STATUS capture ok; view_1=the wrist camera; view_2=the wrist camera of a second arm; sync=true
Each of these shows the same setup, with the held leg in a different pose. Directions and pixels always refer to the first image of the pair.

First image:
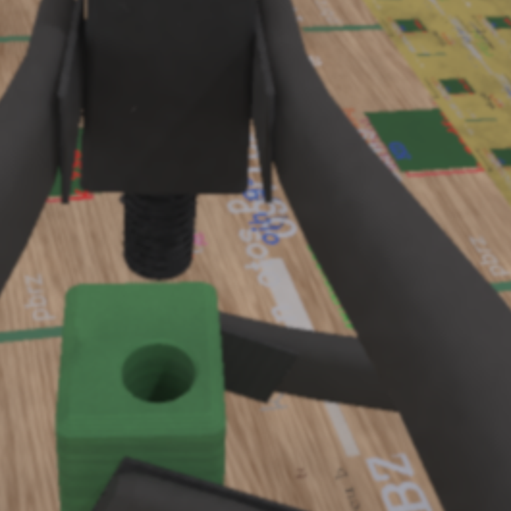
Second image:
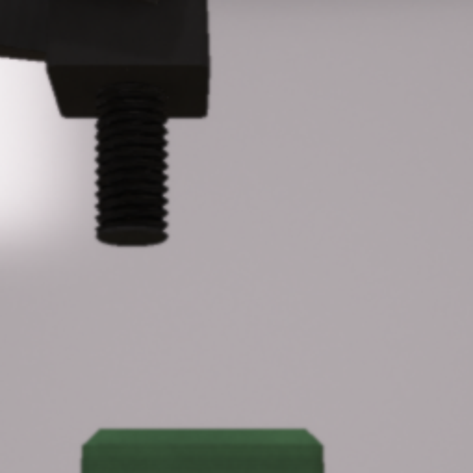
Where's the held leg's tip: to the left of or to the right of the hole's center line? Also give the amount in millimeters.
Right, 0.1 mm
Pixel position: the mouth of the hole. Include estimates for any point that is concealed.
(158, 369)

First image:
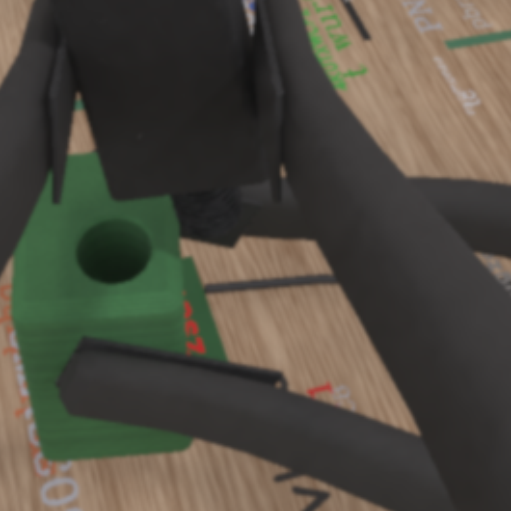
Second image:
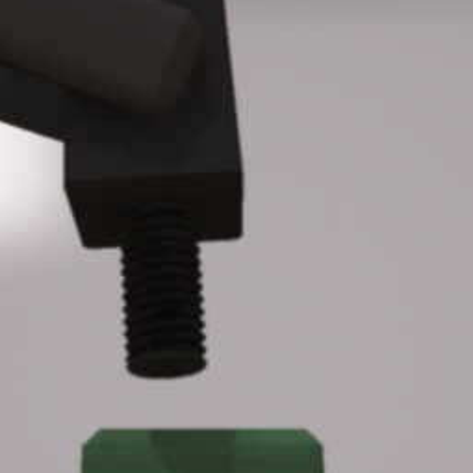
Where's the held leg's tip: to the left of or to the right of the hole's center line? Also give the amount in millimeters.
Right, 14.4 mm
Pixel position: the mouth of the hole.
(113, 248)

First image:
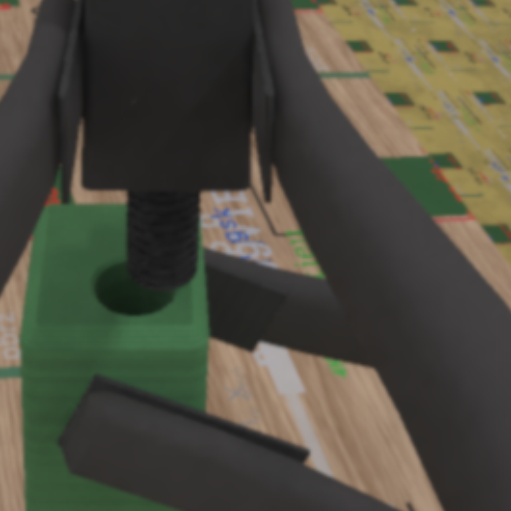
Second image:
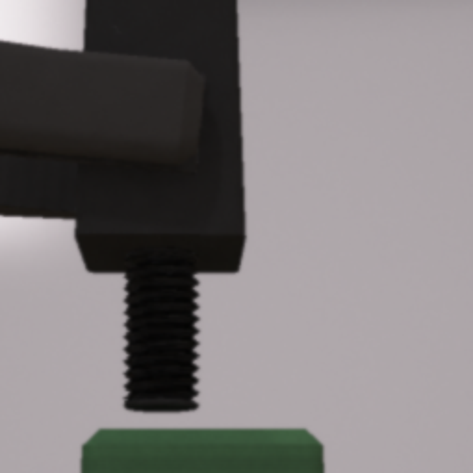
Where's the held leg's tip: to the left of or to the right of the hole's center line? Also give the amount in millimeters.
Right, 3.6 mm
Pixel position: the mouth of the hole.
(135, 284)

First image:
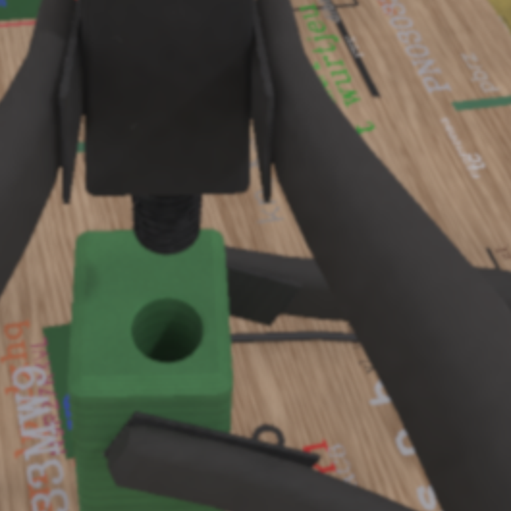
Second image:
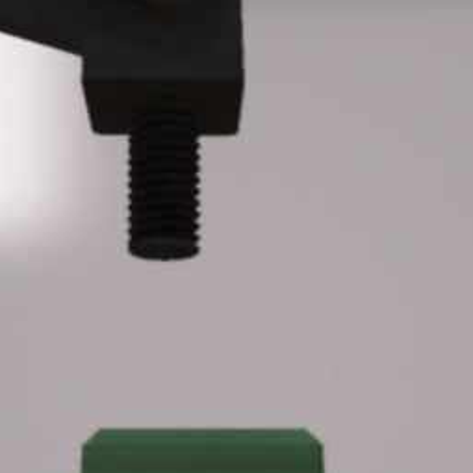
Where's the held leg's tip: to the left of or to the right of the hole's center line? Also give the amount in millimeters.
0.0 mm
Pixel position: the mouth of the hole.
(167, 327)
